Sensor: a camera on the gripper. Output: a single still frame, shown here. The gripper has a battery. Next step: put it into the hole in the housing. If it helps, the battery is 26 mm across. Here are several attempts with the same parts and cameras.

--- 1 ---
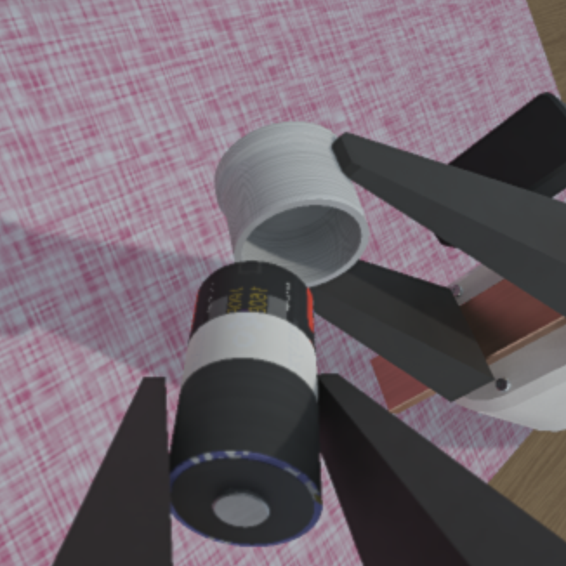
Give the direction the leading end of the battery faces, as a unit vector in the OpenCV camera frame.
[0.15, -0.59, 0.79]

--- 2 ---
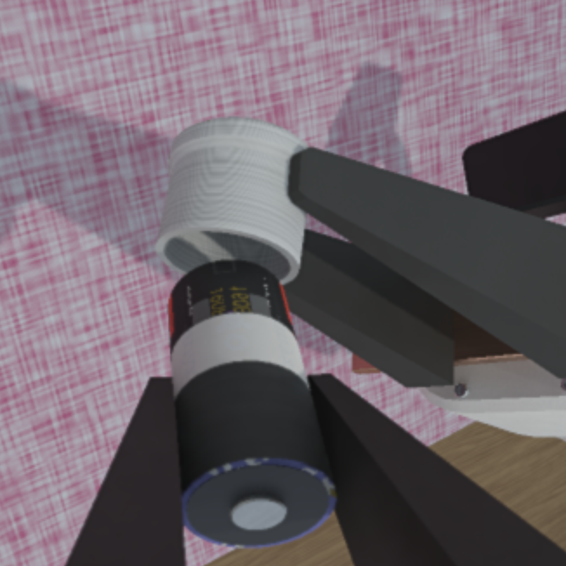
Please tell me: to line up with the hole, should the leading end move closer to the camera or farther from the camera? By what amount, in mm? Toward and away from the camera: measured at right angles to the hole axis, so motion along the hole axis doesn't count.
closer, 3 mm
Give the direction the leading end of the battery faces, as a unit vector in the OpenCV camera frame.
[-0.03, -0.62, 0.79]

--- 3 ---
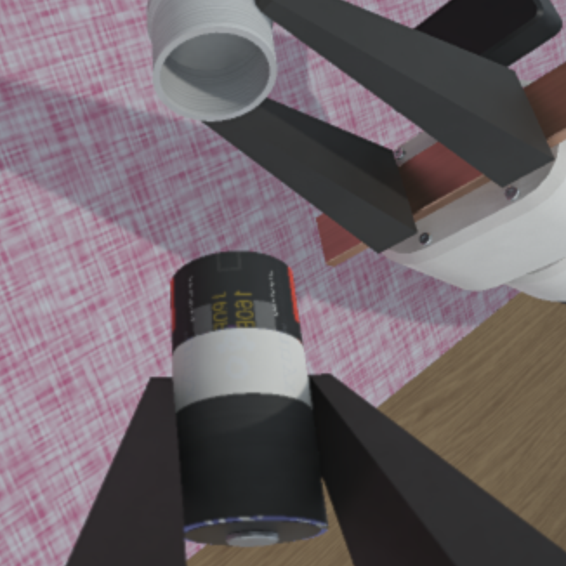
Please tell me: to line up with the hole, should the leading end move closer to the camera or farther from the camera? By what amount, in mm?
0 mm
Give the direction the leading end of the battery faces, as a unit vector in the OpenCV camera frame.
[-0.02, -0.85, 0.53]

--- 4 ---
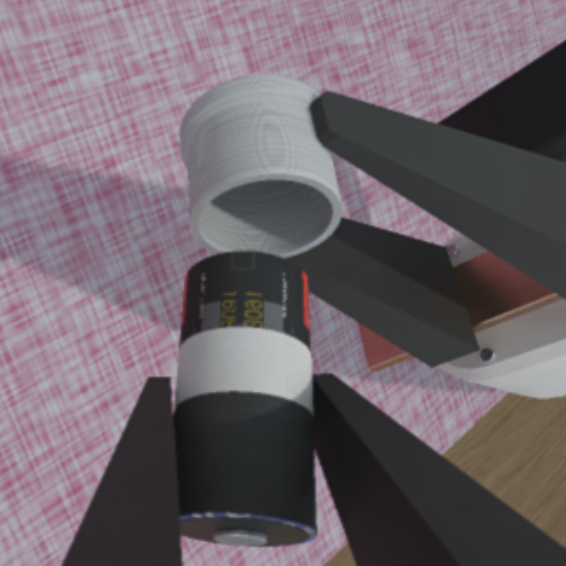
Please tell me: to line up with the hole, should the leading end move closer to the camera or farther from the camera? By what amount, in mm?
closer, 5 mm
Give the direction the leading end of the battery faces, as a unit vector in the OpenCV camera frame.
[0.08, -0.84, 0.53]
